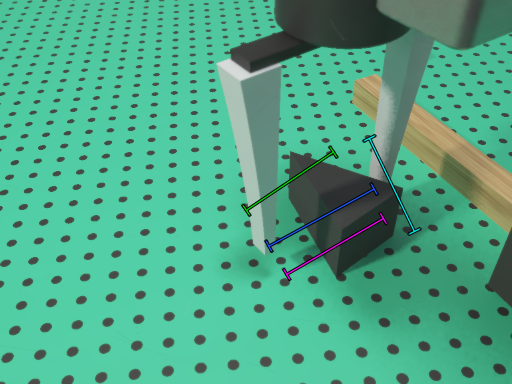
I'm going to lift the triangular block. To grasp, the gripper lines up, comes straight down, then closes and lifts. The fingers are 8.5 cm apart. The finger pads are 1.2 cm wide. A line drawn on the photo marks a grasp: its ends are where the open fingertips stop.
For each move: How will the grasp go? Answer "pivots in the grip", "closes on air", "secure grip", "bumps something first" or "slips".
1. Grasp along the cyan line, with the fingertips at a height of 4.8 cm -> closes on air
